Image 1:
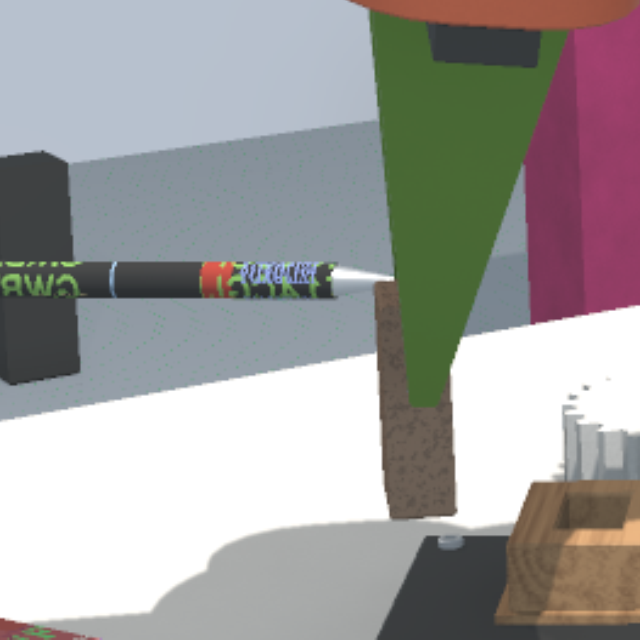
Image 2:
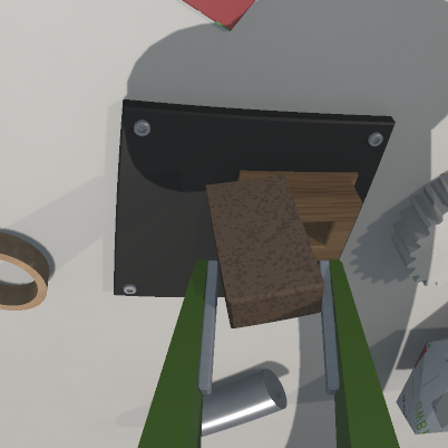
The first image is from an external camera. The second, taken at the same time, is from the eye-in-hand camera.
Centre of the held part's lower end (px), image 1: [419, 501]
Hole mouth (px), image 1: [594, 510]
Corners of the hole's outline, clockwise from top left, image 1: [568, 492], [632, 492], [621, 528], [555, 529]
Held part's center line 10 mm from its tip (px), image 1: [416, 439]
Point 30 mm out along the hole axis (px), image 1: [587, 331]
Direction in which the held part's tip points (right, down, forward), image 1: [0.04, 0.99, 0.13]
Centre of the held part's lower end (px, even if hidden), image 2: [245, 194]
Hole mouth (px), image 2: [299, 235]
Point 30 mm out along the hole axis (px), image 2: [329, 318]
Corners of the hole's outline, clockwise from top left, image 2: [272, 223], [334, 222], [324, 246], [265, 248]
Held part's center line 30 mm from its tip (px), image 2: [273, 294]
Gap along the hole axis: 9 mm
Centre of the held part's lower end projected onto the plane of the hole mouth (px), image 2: [239, 169]
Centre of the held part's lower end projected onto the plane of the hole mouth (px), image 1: [422, 556]
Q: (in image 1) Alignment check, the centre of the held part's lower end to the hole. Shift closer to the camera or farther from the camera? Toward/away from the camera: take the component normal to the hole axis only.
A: Farther
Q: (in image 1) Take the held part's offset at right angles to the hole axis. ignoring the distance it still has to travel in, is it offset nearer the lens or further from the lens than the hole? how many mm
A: nearer the lens, 19 mm
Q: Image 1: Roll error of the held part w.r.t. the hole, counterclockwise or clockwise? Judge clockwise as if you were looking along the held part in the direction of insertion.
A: Counterclockwise
